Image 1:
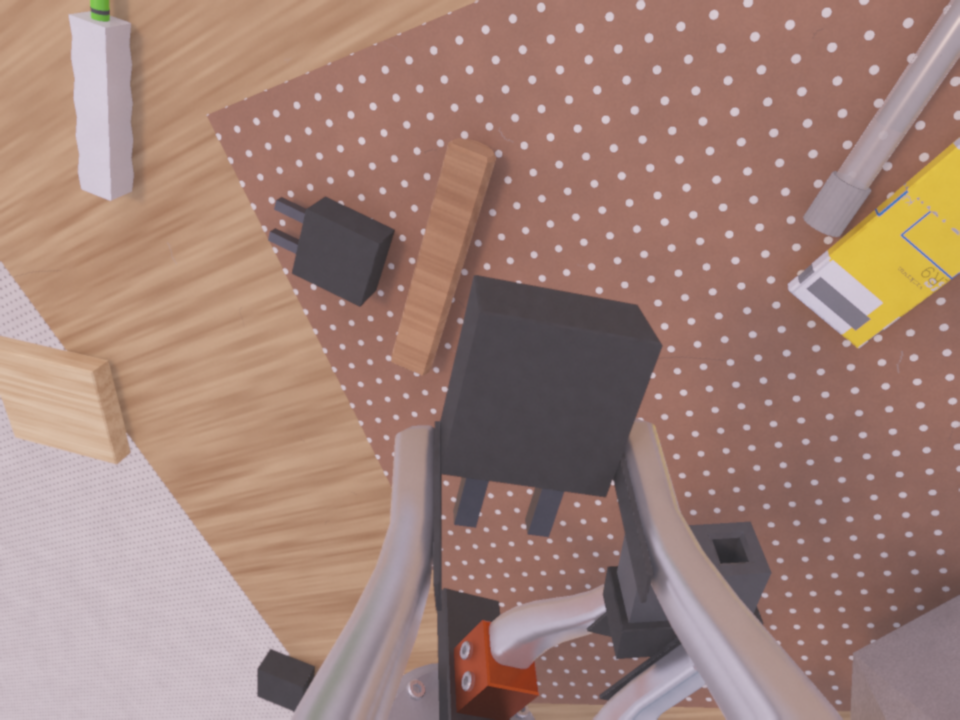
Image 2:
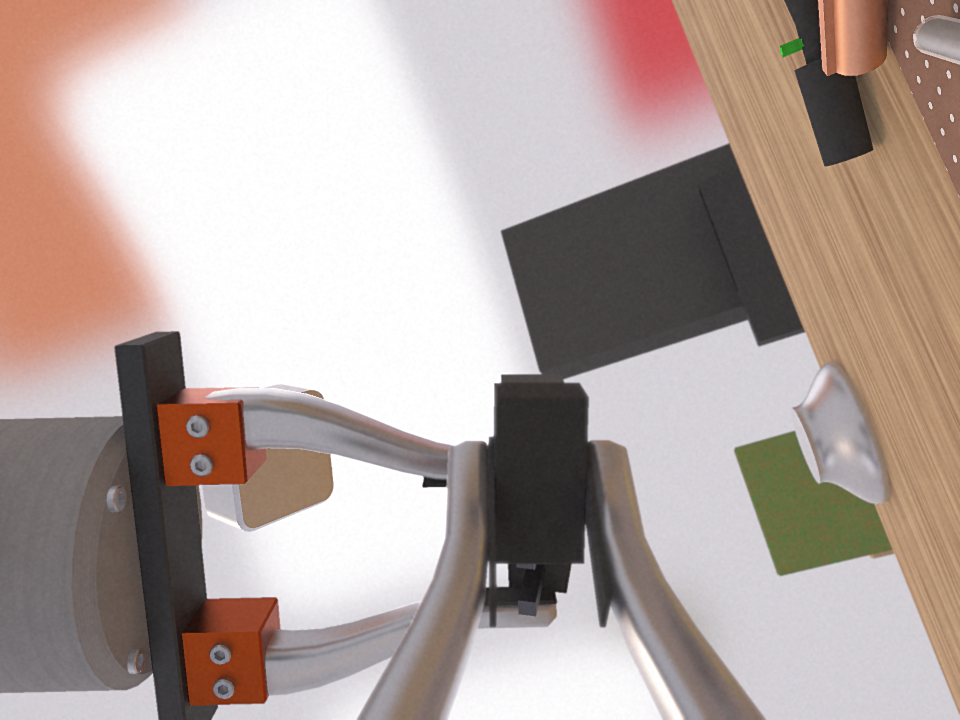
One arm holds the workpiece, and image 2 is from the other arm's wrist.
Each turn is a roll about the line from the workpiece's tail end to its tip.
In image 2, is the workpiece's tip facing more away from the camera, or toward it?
Toward
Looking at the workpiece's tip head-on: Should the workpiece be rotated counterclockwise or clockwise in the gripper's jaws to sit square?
Counterclockwise
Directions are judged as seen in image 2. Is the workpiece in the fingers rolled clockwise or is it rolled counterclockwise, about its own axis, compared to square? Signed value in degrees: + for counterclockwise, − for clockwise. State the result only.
-2
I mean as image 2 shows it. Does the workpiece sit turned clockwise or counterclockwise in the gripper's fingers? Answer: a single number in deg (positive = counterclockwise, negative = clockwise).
-2
